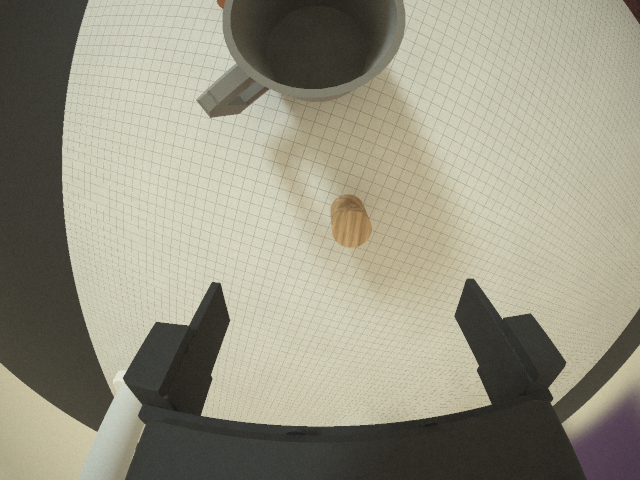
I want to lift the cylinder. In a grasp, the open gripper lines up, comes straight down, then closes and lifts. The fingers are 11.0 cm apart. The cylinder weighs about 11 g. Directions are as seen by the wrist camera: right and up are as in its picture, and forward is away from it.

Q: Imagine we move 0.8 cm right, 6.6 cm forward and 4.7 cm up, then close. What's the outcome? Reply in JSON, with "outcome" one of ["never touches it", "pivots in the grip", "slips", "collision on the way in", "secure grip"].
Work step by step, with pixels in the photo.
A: Open fingertips: [268, 213] and [426, 213]
Their height above the table: 2.1 cm
Way in: clear.
The fingers overlap it by 1.3 cm from their tips.
Width at the pads: 2.5 cm
Once gripped, the pads press on it head-on.
Weight: about 11 g
Center of mass: [349, 219], 0.5 cm horizontally from the middle of where it's gripped
The pads can hold that.
Answer: {"outcome": "secure grip"}
